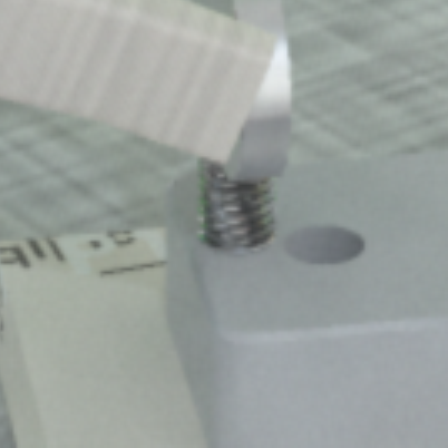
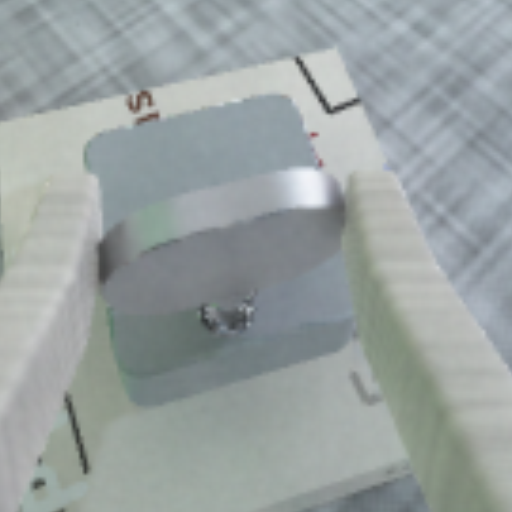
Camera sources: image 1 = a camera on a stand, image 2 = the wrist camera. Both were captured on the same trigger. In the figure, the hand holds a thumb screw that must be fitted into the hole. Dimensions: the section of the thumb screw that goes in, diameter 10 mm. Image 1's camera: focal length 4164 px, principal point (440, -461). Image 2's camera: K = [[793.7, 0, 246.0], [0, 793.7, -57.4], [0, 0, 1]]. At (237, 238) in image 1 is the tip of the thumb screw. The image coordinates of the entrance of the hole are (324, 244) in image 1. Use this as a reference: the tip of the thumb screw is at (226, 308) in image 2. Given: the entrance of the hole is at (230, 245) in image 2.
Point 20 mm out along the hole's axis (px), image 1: (326, 101)
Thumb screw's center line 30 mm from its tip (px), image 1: (238, 22)
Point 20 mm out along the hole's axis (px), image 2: (231, 194)
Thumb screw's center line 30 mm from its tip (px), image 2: (227, 234)
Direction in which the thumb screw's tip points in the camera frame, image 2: [-0.02, 0.69, 0.72]
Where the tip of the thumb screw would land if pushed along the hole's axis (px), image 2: (226, 309)
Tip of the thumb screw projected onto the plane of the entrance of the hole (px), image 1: (237, 239)
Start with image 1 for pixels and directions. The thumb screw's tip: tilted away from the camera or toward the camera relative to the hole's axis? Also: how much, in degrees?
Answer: 0°
